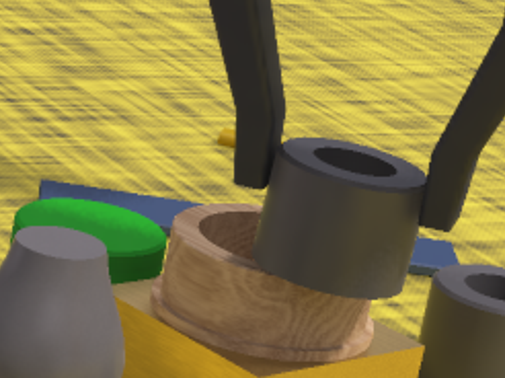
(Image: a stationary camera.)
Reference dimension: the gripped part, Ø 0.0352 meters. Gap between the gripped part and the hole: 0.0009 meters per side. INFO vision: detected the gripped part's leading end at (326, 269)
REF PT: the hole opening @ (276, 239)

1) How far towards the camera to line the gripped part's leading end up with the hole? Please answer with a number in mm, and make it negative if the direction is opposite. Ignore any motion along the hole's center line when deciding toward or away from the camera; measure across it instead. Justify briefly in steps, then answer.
Lower end at (326, 269), hole at (276, 239)
Gap along the axis ≈ 1.2 mm
Pushed straight in, it lands at (325, 274)
Its miss has a component of 24.5 px towards the camera
Scale that way ≈ 1.39 px/mm
Offset = 24.5 / 1.39 = 17.6 mm
Answer: -17.6
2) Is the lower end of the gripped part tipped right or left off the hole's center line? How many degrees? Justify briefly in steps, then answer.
Lower end at (326, 269)
20 mm back along its center line: (348, 187)
If it were straight, that would be at (344, 187)
The difference has a component of 4.2 px right
At about 4.49 px/mm, that's 4.2 / 4.49 = 0.9 mm
Its tail end leans asin(0.9 / 20) = 3° that way, so its lower end points left
Answer: 3° left
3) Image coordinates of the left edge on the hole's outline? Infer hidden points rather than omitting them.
(198, 223)
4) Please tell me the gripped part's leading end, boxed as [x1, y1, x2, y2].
[251, 241, 402, 299]
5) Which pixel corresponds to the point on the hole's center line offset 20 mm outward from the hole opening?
(292, 159)
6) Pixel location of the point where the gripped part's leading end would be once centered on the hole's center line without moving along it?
(276, 234)
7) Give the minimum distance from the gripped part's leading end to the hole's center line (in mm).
21.8
